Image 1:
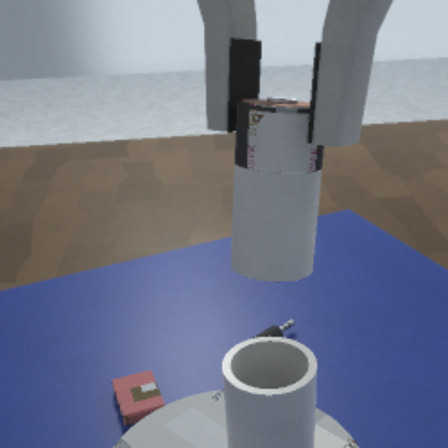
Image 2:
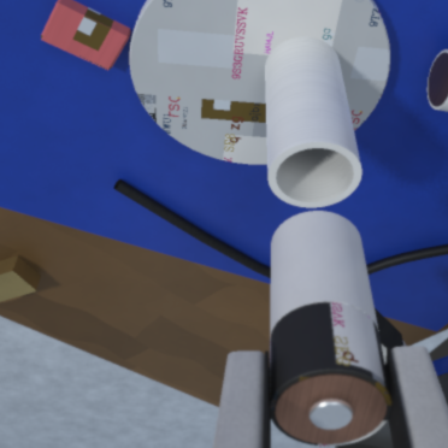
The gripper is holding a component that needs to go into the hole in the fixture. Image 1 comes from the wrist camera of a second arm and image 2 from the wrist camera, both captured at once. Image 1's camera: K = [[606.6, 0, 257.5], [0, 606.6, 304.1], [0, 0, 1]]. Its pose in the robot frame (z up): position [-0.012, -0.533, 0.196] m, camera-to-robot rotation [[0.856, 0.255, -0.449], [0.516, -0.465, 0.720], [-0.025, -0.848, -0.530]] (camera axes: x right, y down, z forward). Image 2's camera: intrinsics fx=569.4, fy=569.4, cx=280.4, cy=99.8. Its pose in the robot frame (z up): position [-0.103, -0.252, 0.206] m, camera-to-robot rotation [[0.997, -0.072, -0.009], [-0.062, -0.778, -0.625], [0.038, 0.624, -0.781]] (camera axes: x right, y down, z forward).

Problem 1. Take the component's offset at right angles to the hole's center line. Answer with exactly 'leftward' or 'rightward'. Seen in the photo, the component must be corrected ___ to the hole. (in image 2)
rightward
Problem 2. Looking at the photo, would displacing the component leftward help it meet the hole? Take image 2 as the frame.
No
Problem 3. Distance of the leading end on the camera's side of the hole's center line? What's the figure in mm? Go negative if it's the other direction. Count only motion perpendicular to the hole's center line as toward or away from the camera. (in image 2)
6.3
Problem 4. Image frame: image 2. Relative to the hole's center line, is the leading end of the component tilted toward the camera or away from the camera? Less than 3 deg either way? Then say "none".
Away
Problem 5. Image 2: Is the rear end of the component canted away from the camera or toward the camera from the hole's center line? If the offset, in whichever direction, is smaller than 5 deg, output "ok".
Toward
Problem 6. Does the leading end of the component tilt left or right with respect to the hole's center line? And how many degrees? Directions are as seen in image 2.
1 deg right
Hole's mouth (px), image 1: (269, 363)
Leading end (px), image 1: (271, 268)
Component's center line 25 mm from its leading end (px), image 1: (276, 189)
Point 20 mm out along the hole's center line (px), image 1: (268, 313)
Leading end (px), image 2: (316, 245)
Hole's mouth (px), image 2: (314, 176)
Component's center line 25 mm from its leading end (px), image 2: (322, 315)
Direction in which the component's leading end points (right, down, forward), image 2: [-0.01, -0.47, 0.88]
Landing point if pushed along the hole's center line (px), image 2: (307, 164)
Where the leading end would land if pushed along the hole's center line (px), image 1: (272, 352)
